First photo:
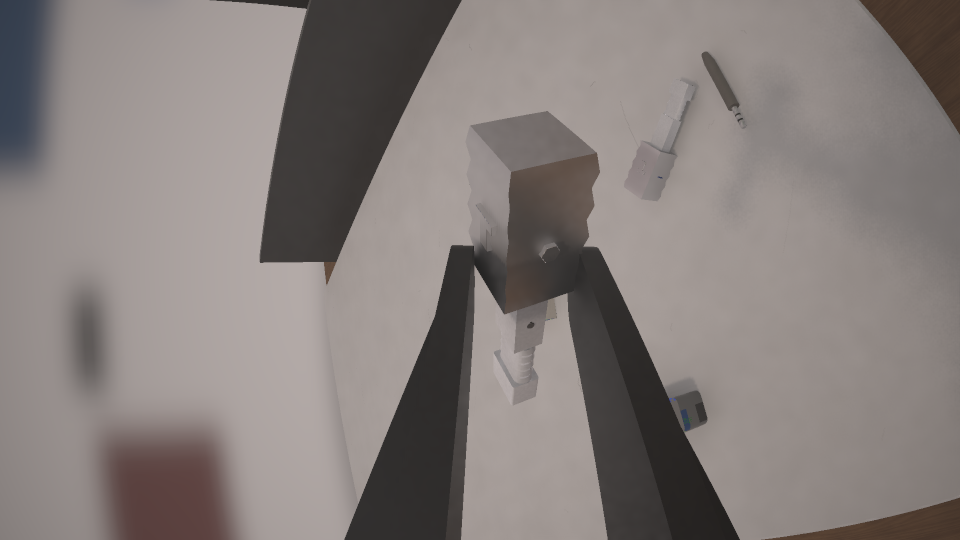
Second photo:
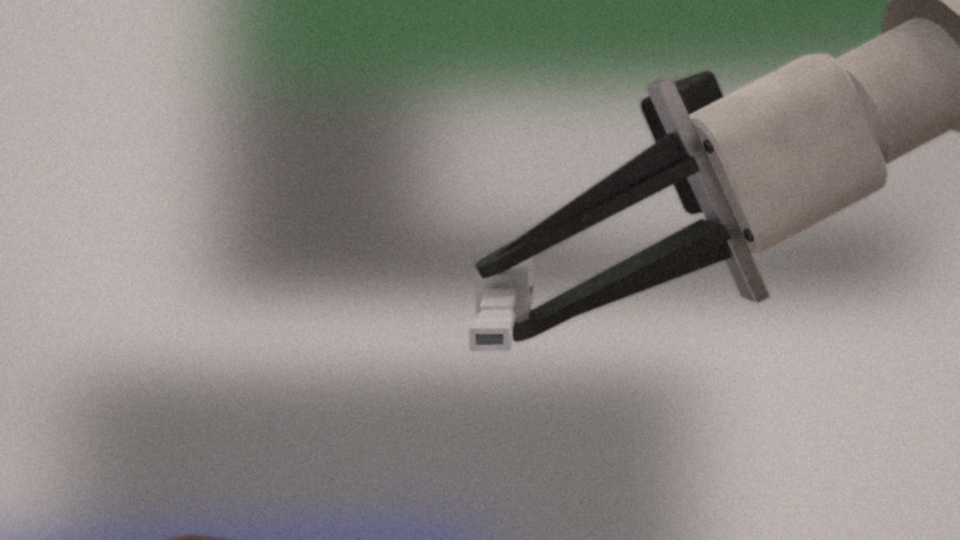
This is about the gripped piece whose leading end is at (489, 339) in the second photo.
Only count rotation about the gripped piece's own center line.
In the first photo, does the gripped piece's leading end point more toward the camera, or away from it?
Away
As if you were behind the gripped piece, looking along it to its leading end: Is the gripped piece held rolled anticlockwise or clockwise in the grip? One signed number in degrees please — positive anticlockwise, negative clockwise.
24
